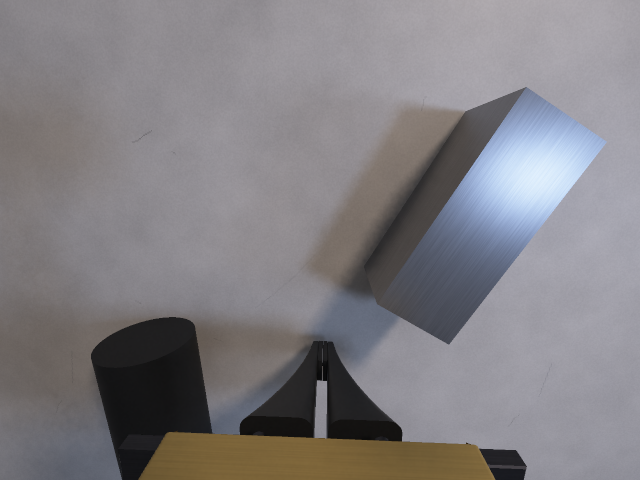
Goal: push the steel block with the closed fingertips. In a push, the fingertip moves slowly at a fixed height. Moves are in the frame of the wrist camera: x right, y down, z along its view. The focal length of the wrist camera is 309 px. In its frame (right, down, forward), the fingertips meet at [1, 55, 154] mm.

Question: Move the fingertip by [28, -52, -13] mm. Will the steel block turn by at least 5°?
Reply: Yes
